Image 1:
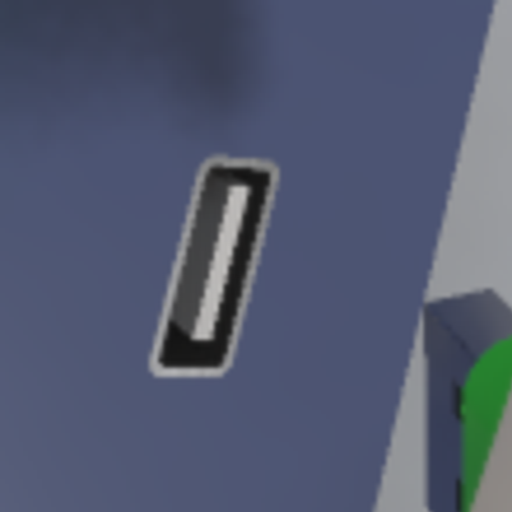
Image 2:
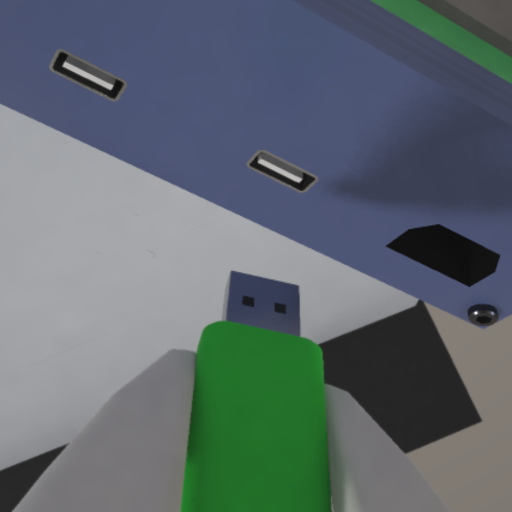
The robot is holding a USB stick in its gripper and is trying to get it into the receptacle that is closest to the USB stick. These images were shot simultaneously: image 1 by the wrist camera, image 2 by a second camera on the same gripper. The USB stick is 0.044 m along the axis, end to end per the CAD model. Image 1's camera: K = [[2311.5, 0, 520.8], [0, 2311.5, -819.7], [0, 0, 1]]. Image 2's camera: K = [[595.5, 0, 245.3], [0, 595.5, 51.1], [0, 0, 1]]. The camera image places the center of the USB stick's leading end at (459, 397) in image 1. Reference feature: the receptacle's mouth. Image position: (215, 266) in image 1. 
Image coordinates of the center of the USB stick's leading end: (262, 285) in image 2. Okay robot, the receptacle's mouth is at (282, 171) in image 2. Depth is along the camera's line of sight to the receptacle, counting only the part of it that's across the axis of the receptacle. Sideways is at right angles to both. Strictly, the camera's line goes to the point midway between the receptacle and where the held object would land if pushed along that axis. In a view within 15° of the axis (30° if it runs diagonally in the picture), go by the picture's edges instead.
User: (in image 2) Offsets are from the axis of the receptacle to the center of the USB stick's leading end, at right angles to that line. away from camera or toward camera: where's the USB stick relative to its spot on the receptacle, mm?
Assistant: away from camera, 4 mm

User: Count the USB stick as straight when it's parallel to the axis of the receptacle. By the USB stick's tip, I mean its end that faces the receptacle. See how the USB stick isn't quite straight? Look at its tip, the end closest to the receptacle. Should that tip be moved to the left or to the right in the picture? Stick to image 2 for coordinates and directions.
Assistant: Right

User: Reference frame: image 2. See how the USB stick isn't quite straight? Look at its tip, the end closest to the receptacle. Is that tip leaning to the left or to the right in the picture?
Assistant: Left

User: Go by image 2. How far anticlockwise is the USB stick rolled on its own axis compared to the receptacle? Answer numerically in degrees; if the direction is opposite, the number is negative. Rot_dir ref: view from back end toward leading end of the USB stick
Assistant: 17

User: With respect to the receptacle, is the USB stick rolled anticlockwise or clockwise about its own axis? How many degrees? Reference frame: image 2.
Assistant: 17° anticlockwise

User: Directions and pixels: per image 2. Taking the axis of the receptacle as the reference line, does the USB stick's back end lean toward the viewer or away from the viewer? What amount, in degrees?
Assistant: 11° toward

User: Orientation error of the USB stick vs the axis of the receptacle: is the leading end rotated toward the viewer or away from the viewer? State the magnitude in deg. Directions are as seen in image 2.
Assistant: 11° away

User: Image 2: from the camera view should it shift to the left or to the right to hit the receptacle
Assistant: to the right

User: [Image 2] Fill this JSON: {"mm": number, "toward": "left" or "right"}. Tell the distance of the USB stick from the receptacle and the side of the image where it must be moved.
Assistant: {"mm": 1, "toward": "right"}
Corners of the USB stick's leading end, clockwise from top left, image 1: (422, 300), (493, 285), (496, 492), (425, 510)
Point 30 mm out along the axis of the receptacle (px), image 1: (473, 474)
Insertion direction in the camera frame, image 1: [-0.58, 0.01, 0.82]
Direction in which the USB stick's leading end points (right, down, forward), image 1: [-0.40, 0.03, 0.91]
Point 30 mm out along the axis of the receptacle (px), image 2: (266, 319)
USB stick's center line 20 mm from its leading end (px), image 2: (257, 400)
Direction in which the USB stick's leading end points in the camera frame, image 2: [0.06, -0.45, 0.89]
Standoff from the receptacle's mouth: 22 mm
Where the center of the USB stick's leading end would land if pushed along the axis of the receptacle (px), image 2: (273, 185)
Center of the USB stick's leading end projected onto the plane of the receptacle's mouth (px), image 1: (275, 256)
